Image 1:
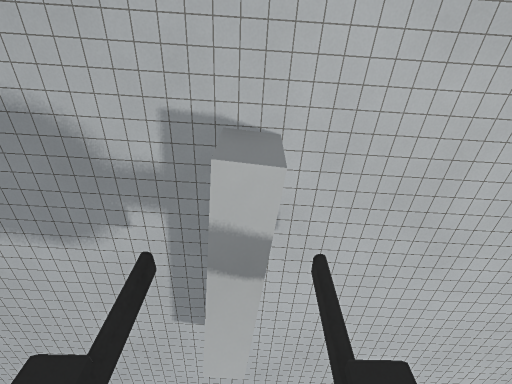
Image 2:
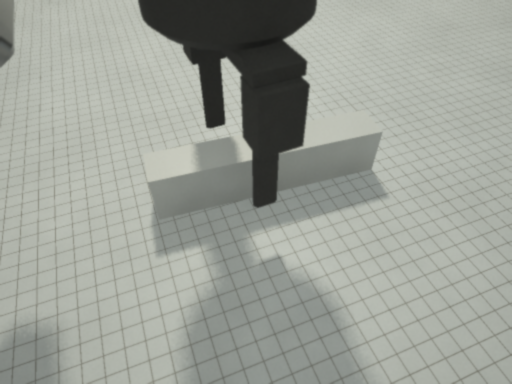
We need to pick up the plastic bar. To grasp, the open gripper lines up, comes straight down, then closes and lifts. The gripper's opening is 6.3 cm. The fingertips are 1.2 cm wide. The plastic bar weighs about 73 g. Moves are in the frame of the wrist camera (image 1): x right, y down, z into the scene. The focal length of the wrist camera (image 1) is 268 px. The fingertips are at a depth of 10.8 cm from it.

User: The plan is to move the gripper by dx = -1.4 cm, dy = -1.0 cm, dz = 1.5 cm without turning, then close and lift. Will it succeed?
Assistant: Yes.

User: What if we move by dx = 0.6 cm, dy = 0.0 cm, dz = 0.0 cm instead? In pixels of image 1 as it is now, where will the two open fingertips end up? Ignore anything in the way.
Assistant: (169, 261) and (325, 263)

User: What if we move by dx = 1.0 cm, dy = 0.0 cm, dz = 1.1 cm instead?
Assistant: (187, 255) and (329, 257)

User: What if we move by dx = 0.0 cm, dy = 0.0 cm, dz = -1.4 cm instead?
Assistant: (140, 271) and (320, 274)
